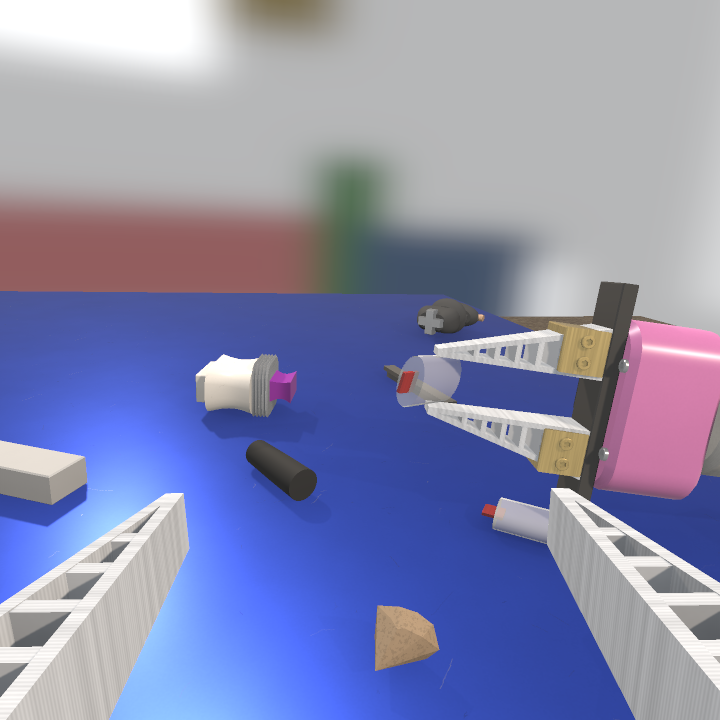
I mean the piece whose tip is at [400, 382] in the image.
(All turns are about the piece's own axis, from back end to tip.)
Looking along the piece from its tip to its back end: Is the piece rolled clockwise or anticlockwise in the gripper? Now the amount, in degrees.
Clockwise, 10.1 deg
